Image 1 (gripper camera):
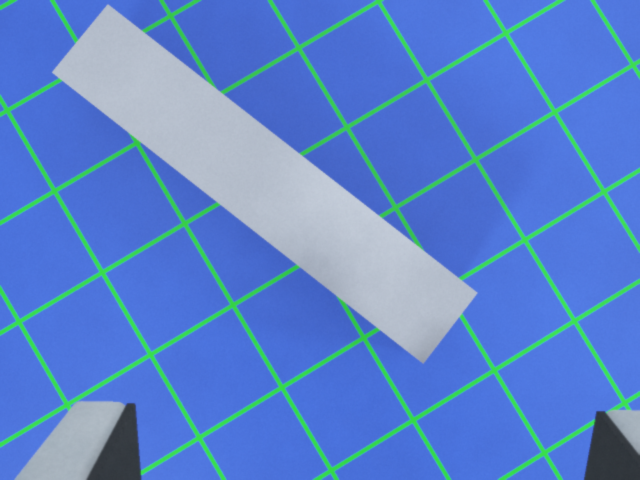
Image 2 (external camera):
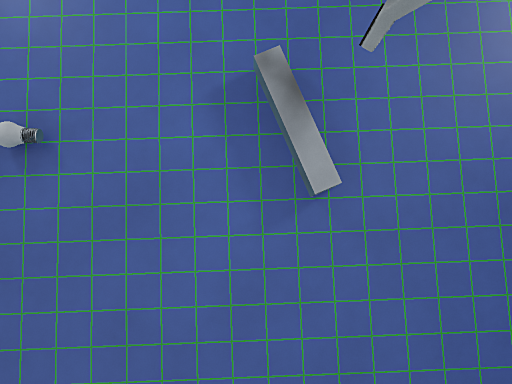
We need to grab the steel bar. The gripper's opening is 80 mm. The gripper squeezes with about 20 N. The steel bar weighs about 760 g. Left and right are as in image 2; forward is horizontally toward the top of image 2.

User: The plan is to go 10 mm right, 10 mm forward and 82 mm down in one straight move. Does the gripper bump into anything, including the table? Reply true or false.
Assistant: false
